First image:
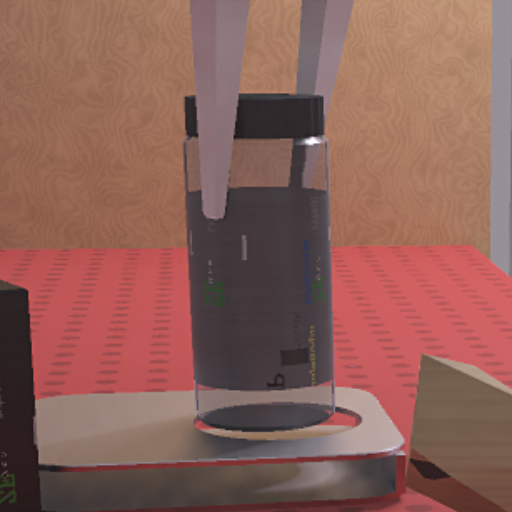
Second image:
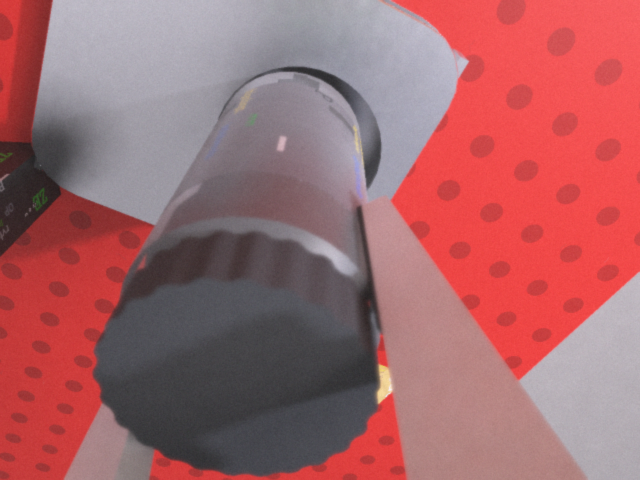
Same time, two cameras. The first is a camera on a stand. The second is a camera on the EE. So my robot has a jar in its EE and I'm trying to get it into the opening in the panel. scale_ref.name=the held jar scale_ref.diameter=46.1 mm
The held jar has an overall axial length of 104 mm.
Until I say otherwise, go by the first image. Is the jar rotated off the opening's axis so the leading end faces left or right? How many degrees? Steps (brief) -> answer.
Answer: Leading end at [266, 417]
50 mm back along its center line: [260, 267]
If it were straight, that would be at [262, 267]
The difference has a component of 1.7 px left
At about 3.11 px/mm, that's 1.7 / 3.11 = 0.5 mm
Its back end leans asin(0.5 / 50) = 1° that way, so its leading end points right
Answer: right, 1 degree

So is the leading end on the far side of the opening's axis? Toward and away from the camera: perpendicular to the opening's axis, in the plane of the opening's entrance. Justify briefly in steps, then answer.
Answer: The first image: leading end at [266, 417], opening at [278, 420]
The second image: leading end at [290, 141], opening at [297, 152]
Let g be the gap along the axis, d the offset away from the first image's camera, and s the offset to the right in the first image
s ≈ -3.9 mm
In the first image it looks 0.9 mm out along the axis: 0.97 g + 0.22 d = 0.9
In the second image it looks -2.9 mm out along the axis: 0.4 g - 0.86 d + 0.33 s = -2.9
Solving: g = 0.5 mm, d = 2.1 mm
Answer: yes

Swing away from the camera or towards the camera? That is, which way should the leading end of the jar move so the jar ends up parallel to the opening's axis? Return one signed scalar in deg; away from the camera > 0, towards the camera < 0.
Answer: 0

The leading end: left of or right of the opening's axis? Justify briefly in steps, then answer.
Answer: Leading end at [266, 417], opening at [278, 420]
Gap along the axis ≈ 0.4 mm
Pushed straight in, it lands at [266, 419]
Its miss has a component of 11.9 px left
Scale that way ≈ 3.04 px/mm
Offset = 11.9 / 3.04 = 3.9 mm
Answer: left
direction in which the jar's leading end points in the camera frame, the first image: [0.00, 0.96, 0.26]
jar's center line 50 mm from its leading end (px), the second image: [274, 216]
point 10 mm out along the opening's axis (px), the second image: [296, 164]
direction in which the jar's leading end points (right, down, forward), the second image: [0.03, -0.53, 0.84]
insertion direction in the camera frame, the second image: [0.02, -0.54, 0.84]
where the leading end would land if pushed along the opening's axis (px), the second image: [290, 141]
